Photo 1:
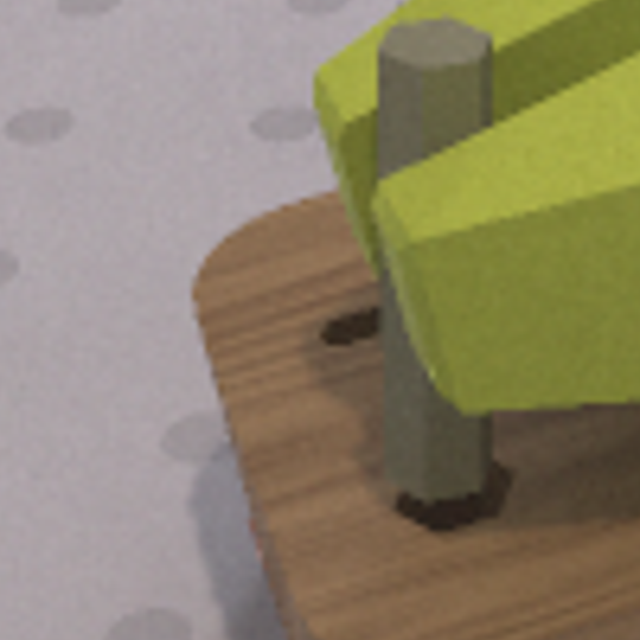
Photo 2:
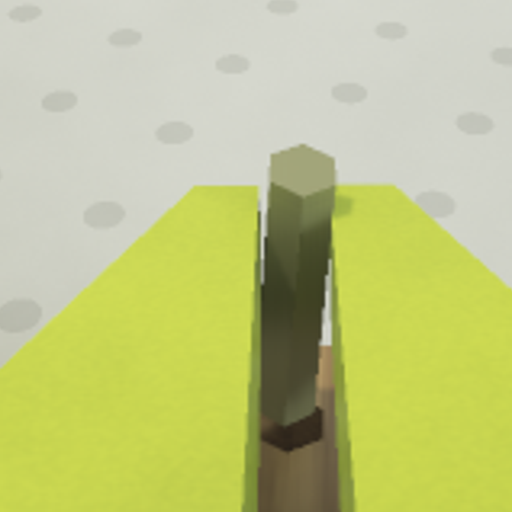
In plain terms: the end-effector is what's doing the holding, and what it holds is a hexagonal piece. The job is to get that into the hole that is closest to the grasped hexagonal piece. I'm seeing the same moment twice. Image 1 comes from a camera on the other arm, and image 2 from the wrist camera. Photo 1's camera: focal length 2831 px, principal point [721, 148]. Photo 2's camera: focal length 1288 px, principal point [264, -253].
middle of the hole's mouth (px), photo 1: [454, 490]
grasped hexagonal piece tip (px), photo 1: [438, 470]
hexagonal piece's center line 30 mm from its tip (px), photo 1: [435, 60]
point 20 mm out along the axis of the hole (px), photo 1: [401, 252]
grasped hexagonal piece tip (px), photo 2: [284, 396]
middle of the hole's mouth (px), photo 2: [289, 422]
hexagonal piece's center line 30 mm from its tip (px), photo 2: [302, 179]
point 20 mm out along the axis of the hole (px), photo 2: [289, 257]
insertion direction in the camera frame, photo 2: [0.00, 0.97, 0.23]
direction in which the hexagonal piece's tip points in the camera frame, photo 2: [-0.05, 0.91, 0.41]
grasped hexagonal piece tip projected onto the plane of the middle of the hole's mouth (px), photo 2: [284, 416]
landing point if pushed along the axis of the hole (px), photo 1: [445, 499]
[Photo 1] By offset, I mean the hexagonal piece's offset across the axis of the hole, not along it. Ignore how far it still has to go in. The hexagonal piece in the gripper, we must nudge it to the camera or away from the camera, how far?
Away from the camera, 0.6 mm.
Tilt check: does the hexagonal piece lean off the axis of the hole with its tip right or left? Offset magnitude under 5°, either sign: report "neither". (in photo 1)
left
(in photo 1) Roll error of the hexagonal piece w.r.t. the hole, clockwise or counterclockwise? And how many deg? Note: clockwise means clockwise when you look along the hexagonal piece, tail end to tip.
counterclockwise, 3°
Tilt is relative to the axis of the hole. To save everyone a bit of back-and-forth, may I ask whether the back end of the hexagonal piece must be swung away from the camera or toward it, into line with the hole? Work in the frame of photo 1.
Toward
